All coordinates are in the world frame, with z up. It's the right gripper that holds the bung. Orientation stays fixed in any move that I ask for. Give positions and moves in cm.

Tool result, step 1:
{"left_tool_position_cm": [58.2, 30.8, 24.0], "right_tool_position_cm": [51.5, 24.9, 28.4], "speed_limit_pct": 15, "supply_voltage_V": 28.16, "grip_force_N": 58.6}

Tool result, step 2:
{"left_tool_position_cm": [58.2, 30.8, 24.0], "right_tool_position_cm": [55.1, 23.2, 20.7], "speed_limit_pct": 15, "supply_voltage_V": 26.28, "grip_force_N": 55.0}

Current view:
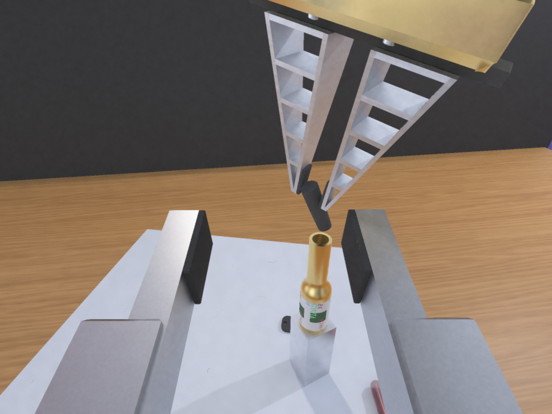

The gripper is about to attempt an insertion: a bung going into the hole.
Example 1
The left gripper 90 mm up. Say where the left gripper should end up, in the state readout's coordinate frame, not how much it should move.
[58.2, 30.8, 33.0]
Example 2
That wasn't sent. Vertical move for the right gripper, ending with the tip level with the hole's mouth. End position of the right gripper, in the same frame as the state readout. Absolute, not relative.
[55.1, 23.2, 19.8]
